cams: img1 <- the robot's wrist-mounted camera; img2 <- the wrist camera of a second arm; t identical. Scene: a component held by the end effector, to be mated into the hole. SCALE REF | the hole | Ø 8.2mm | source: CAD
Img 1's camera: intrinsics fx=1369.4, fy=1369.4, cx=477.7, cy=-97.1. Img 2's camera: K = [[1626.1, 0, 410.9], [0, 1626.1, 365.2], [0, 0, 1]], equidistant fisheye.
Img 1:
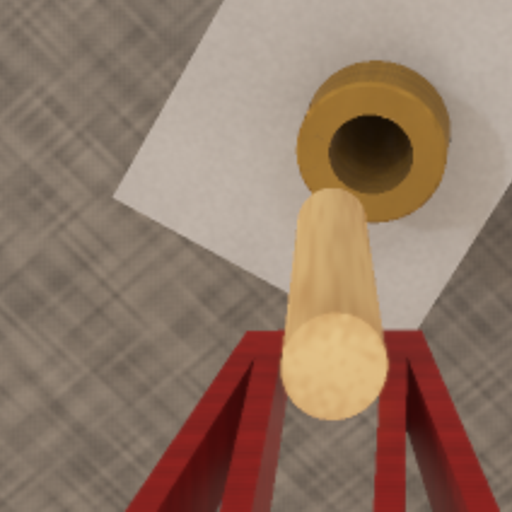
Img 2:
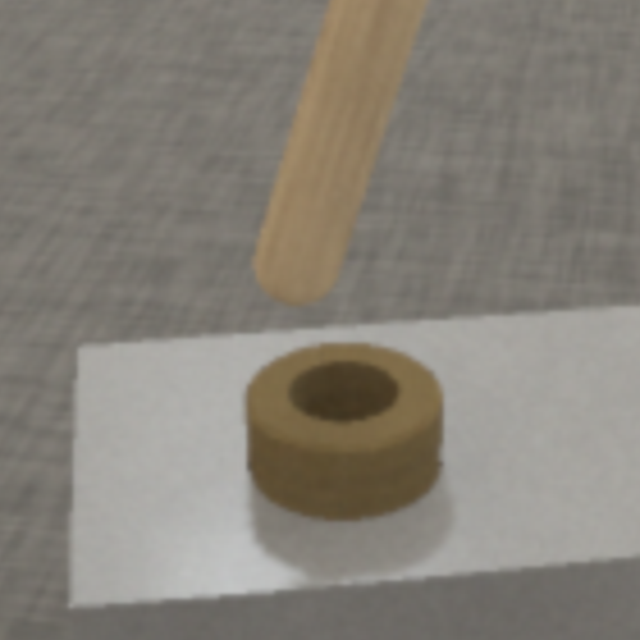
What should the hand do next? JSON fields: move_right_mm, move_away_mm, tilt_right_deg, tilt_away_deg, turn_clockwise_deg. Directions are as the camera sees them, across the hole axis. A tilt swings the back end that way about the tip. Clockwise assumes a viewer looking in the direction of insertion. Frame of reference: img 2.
{"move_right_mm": 4.0, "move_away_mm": -0.6, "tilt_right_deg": -17, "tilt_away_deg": -2, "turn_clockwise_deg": 0}
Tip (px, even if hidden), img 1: (331, 216)
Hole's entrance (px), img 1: (370, 154)
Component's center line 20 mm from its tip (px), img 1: (332, 264)
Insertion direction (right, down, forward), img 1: [0.04, -0.22, 0.98]
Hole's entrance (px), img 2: (343, 390)
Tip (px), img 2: (286, 299)
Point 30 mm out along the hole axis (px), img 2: (337, 1)
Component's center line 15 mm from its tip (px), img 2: (344, 109)
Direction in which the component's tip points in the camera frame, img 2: [-0.29, 0.83, 0.47]
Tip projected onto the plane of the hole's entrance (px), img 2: (289, 387)
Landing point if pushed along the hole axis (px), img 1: (342, 182)
